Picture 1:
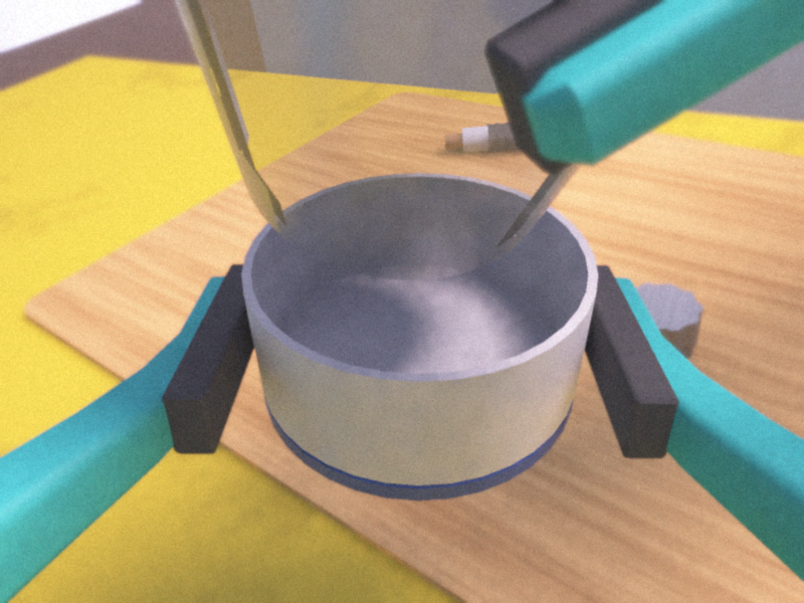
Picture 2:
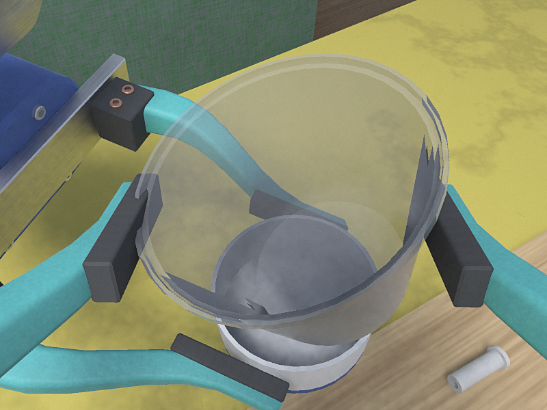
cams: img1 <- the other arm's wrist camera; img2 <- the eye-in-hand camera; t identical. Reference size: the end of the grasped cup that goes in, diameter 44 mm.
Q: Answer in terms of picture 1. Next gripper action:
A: Swing the grasped cup's back end 8 degrees to the left and 16 degrees away from the viewer, pivoting on its leading end. Shift the grasped cup 0.0031 m to the right and 0.0083 m toward the viewer. Then slide it straight in.
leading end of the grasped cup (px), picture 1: (396, 158)
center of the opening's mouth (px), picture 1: (418, 256)
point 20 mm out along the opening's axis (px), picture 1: (419, 126)
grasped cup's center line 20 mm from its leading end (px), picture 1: (415, 34)
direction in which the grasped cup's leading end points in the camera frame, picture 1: [-0.12, 0.58, 0.81]
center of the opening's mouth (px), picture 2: (295, 284)
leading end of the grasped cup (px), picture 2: (328, 266)
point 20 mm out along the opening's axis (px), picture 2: (297, 251)
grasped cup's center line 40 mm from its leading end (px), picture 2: (285, 185)
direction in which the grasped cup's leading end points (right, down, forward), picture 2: [0.32, 0.53, 0.79]
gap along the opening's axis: 0.0114 m
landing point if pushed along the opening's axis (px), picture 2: (325, 284)
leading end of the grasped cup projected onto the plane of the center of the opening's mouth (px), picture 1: (397, 225)
